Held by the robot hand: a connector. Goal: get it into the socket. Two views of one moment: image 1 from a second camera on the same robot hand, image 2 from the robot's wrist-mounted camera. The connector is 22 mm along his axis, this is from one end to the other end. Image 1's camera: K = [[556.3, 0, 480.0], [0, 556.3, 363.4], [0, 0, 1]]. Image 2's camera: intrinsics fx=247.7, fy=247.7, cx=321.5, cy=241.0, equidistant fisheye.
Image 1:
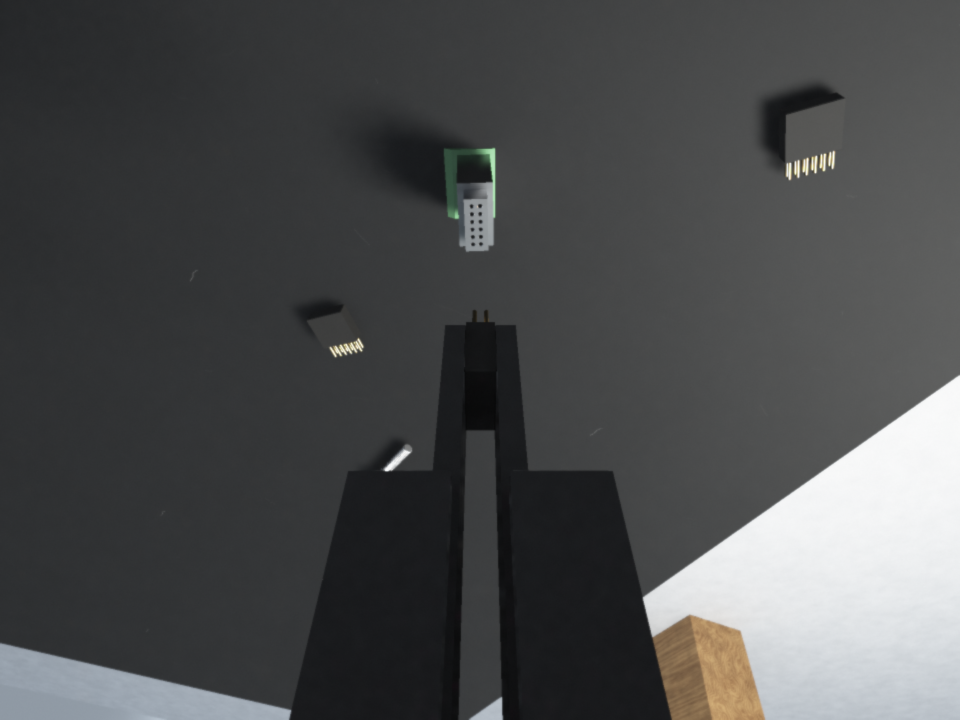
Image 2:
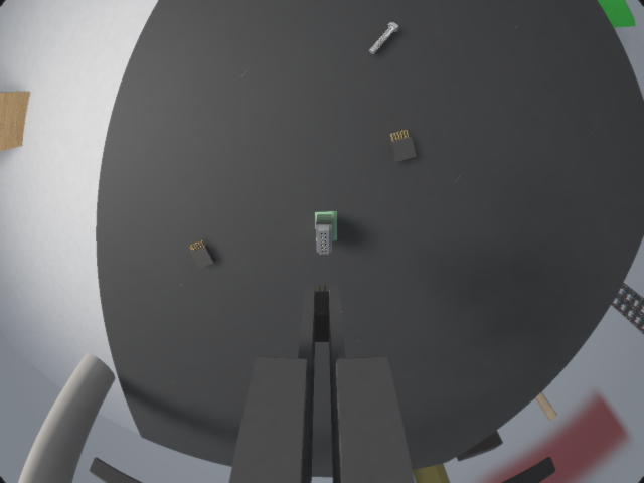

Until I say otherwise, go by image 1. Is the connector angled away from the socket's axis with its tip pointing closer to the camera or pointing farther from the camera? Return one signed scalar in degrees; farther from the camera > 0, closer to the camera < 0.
1
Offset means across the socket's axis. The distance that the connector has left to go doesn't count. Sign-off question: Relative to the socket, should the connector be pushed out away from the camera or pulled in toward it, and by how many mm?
Out away from the camera, 2.1 mm
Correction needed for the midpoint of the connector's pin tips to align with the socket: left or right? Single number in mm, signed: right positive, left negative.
0.4
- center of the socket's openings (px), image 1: (476, 225)
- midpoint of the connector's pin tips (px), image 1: (480, 335)
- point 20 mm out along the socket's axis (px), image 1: (478, 258)
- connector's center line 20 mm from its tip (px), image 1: (480, 394)
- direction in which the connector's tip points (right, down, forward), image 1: [0.00, -0.63, 0.78]
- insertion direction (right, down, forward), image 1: [-0.03, -0.64, 0.76]
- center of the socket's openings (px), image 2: (323, 242)
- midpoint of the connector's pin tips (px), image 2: (322, 296)
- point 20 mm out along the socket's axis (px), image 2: (323, 256)
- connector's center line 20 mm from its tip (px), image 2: (322, 325)
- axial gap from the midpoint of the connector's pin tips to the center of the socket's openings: 58.5 mm
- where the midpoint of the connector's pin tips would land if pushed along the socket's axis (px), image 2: (324, 245)
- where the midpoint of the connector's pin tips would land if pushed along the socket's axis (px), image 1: (474, 219)
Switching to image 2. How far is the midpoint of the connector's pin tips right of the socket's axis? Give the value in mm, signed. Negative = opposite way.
0.6
